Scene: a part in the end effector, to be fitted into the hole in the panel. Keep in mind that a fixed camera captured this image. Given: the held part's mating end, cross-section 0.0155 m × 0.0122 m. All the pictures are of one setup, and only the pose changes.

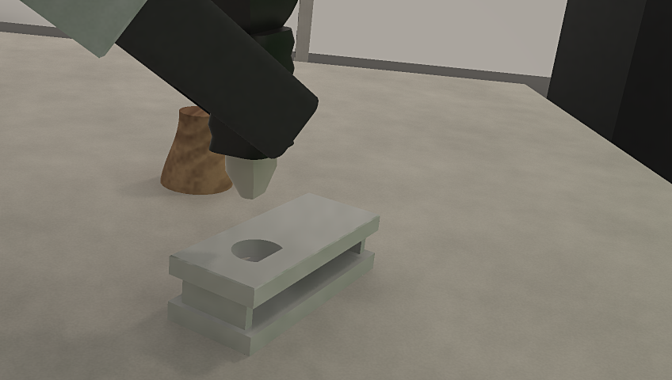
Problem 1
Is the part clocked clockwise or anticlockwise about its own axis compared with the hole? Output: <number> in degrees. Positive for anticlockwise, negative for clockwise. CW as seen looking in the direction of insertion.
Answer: 4

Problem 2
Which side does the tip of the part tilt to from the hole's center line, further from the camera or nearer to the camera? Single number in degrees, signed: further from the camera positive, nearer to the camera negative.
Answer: 1

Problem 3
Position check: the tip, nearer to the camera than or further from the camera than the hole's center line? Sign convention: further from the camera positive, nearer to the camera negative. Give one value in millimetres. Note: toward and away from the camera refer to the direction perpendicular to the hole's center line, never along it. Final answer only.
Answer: 1.9

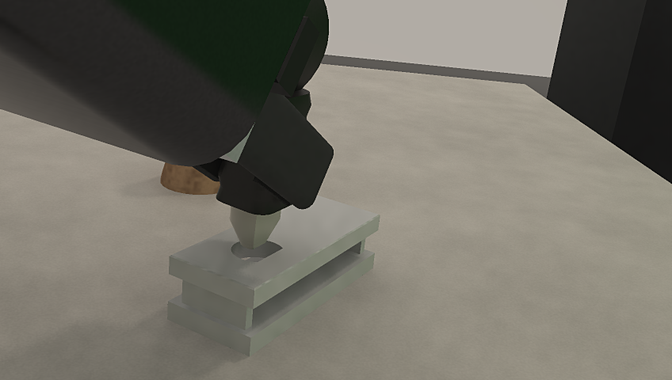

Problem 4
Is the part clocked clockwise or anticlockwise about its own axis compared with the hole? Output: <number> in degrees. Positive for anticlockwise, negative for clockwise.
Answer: 0

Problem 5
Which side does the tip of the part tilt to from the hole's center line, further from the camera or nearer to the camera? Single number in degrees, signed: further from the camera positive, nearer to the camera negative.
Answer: 1

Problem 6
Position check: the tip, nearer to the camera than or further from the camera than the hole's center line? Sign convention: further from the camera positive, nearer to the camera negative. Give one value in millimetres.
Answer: 2.3

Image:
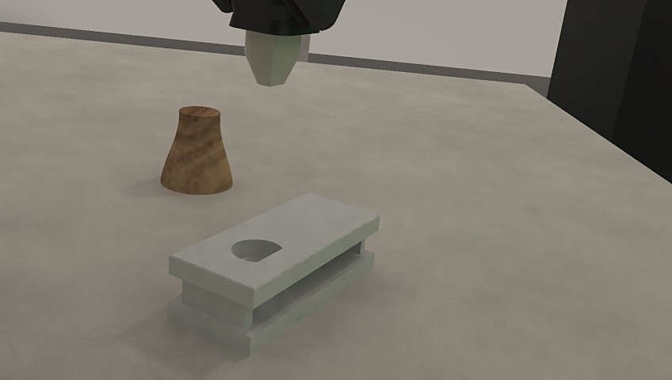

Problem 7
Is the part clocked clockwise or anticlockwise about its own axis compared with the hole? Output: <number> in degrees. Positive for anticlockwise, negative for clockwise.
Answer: 0

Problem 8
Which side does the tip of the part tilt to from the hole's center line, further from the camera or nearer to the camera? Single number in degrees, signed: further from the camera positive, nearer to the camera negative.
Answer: 0

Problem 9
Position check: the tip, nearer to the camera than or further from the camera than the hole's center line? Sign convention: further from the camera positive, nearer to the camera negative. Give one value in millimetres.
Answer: 0.0

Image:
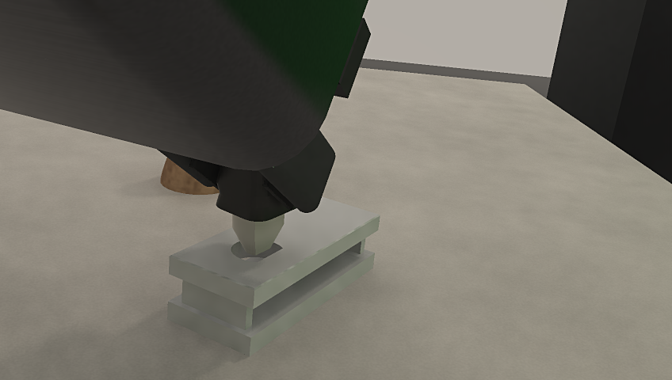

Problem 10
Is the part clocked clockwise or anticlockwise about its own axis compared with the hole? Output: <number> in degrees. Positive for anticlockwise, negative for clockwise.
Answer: -6

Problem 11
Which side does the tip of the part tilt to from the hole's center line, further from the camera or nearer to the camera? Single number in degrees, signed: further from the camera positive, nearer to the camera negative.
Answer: 2

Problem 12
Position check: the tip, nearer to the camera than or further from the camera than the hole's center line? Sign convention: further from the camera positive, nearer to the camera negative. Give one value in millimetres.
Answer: -0.1

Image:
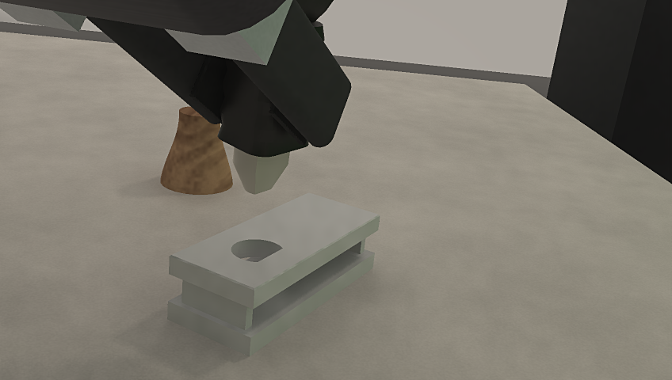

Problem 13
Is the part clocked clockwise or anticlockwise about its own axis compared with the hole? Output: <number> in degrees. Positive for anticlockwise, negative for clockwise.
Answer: -9

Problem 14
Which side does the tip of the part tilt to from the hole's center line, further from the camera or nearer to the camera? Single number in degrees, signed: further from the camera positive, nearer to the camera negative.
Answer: 5

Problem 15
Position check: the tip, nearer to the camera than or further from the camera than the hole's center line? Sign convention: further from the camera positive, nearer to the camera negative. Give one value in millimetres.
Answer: -6.0

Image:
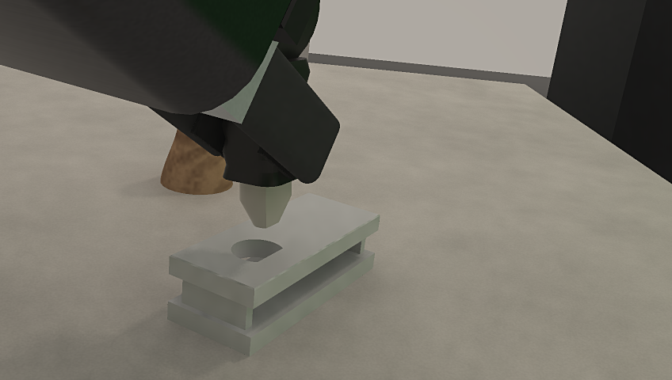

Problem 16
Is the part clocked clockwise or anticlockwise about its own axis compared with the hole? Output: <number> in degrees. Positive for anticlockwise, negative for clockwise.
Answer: 0

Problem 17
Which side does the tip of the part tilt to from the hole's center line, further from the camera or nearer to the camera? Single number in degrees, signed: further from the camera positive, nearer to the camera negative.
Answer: -3

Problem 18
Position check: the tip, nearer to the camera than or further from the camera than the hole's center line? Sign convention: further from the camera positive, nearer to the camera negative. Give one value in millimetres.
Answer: -2.0

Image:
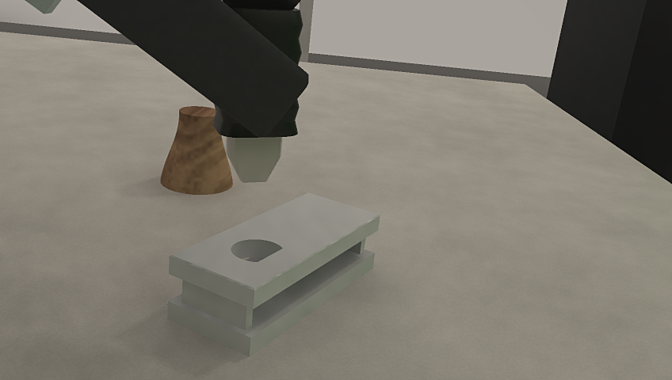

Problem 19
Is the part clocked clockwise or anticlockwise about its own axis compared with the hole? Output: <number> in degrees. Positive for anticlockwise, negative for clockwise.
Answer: -40

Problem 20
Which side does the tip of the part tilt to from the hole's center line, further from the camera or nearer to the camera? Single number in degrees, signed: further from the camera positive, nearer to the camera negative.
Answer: -1

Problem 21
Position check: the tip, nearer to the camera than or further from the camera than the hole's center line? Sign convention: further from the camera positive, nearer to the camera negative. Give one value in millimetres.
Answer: -2.8

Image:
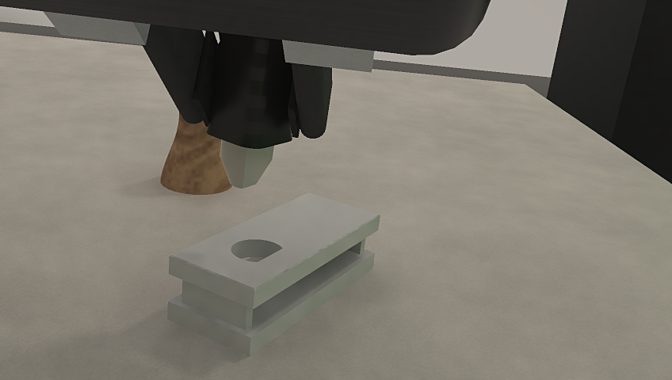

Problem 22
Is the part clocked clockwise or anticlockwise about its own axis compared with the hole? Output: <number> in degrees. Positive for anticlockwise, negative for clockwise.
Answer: -1

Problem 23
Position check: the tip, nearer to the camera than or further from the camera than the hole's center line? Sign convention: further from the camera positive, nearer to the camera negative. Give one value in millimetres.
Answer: 2.6
